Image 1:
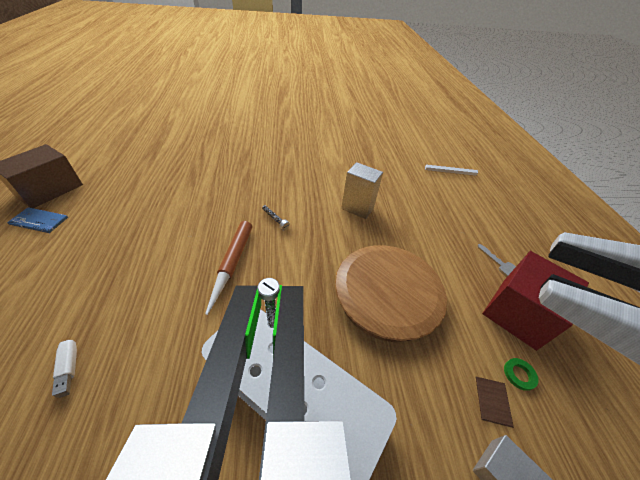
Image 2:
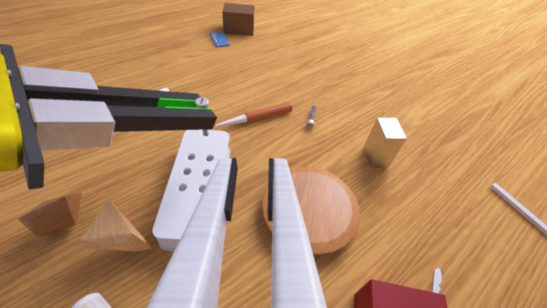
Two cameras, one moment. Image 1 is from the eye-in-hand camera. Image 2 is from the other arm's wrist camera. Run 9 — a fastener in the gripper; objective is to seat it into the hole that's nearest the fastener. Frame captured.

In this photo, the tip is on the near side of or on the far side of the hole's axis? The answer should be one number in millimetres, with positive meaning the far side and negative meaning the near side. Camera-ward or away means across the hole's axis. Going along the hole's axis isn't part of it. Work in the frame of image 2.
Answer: 0
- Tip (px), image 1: [272, 323]
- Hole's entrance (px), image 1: [274, 348]
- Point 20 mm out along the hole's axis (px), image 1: [273, 335]
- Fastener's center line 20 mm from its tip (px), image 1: [270, 307]
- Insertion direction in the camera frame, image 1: [-0.07, 0.68, 0.73]
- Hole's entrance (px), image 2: [209, 158]
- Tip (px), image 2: [206, 134]
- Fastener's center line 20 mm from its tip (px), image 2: [204, 118]
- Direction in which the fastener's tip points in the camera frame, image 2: [-0.09, 0.65, 0.75]
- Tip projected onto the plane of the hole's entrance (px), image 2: [209, 158]
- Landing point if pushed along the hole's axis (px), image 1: [274, 348]
